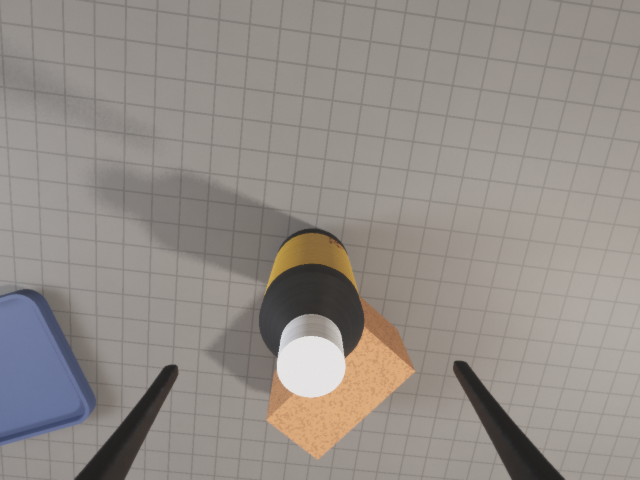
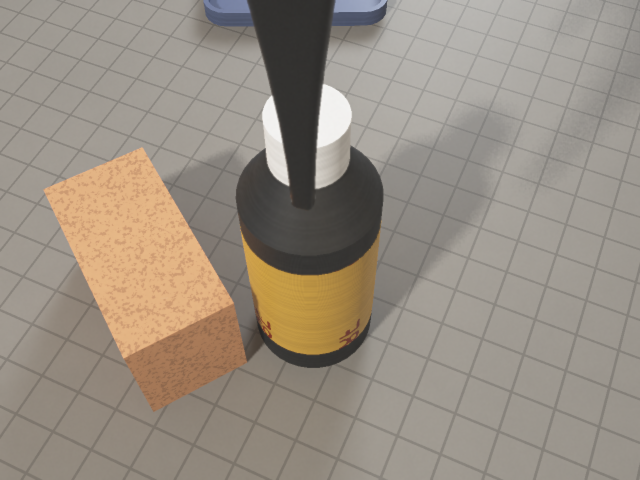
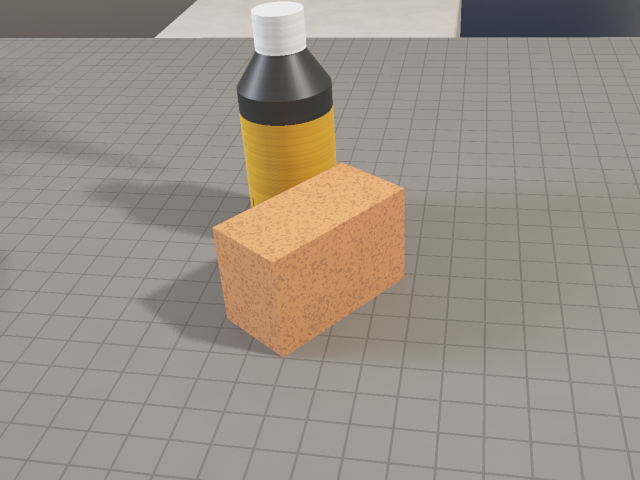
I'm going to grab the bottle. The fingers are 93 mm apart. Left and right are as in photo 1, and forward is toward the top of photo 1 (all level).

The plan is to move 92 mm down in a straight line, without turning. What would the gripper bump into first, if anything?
Nothing
